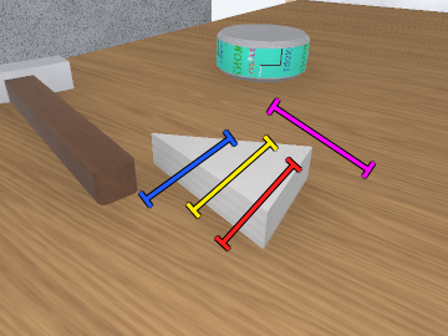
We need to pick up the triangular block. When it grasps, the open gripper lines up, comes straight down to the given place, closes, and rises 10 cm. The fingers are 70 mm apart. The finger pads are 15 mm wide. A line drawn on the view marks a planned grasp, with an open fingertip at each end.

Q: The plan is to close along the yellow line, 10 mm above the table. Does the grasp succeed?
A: Yes.
